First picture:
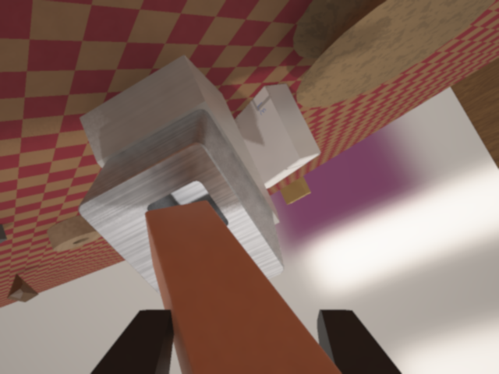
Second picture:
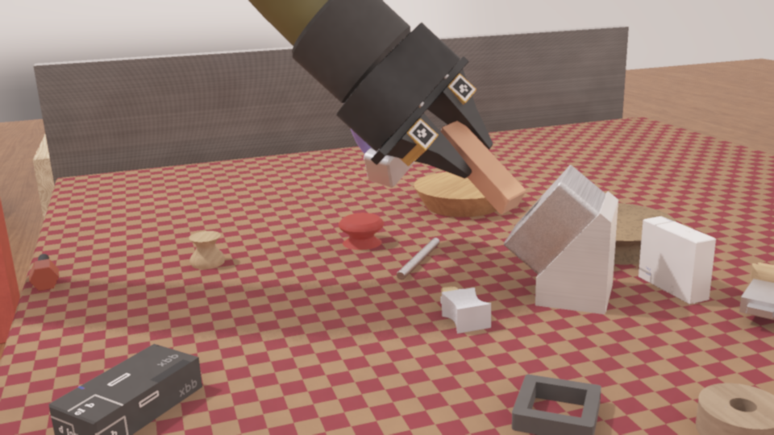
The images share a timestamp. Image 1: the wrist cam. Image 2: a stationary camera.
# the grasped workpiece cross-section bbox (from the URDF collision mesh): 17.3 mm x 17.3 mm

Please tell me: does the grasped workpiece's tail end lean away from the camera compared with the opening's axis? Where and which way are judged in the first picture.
No

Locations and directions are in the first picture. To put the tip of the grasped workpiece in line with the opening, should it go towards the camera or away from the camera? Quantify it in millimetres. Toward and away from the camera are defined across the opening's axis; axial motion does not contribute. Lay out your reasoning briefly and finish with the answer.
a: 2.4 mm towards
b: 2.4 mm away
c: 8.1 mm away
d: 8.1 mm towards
The first picture: leading end at (179, 232), opening at (188, 216)
The second picture: leading end at (513, 203), opening at (530, 211)
Let g be the gap along the axis, d the offset away from the first picture's camera, and s the offset to the right in the first picture
s ≈ -1.9 mm
In the first picture it looks 4.8 mm out along the axis: 0.58 g + 0.81 d + 0.01 s = 4.8
In the second picture it looks 11.7 mm out along the axis: 1.0 g - 0.05 d + 0.03 s = 11.7
Solving: g = 11.6 mm, d = -2.4 mm
Answer: b

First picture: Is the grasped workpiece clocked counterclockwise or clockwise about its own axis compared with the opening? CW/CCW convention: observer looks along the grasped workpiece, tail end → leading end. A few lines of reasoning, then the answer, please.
Across its leading end, its midline runs from (151, 238) to (206, 226)
Matched to the opening, that would run from (157, 249) to (202, 216)
So it's rolled about 28° clockwise
Answer: Clockwise

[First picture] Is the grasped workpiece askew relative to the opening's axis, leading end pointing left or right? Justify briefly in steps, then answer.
Leading end at (179, 232)
30 mm back along its center line: (209, 294)
If it were straight, that would be at (165, 321)
The difference has a component of 39.1 px right
At about 4.87 px/mm, that's 39.1 / 4.87 = 8.0 mm
Its tail end leans asin(8.0 / 30) = 15° that way, so its leading end points left
Answer: Left

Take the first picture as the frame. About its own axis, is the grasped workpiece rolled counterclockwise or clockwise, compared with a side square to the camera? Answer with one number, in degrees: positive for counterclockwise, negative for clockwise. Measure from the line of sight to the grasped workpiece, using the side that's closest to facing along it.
-16
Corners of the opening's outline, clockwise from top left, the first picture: (144, 207), (198, 179), (230, 224), (180, 248)
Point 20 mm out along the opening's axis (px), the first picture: (183, 259)
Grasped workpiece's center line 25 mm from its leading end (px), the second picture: (490, 177)
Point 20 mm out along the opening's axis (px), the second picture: (507, 191)
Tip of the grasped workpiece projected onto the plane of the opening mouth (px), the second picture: (527, 214)
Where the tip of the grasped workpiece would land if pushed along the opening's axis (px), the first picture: (183, 209)
